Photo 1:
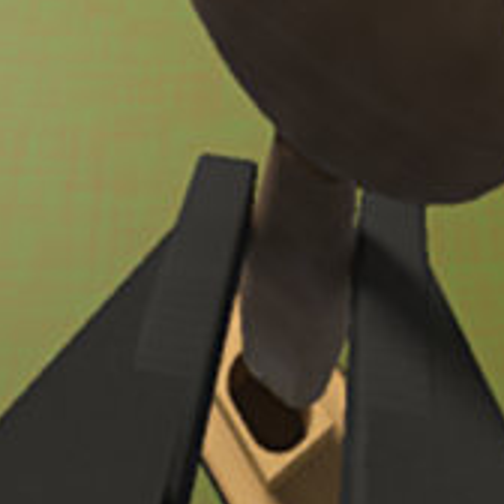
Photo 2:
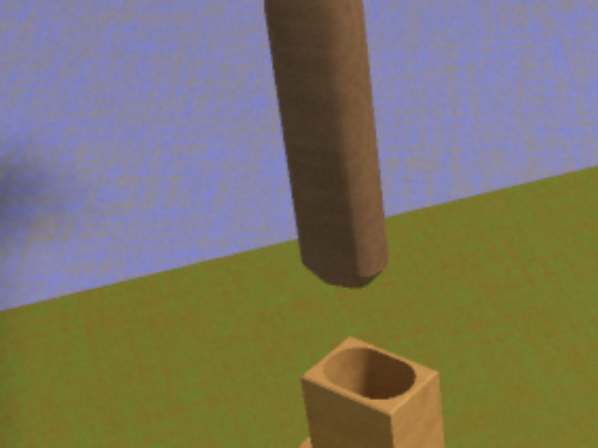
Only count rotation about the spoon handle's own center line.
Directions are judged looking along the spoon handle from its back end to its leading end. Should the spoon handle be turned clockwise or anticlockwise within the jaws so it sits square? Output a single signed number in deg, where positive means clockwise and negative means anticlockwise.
-30.1
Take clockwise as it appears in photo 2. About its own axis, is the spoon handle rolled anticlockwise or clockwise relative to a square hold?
clockwise
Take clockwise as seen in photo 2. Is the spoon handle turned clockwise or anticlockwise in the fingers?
clockwise
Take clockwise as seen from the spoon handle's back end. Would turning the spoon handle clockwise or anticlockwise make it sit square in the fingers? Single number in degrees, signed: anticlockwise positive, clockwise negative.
30.1
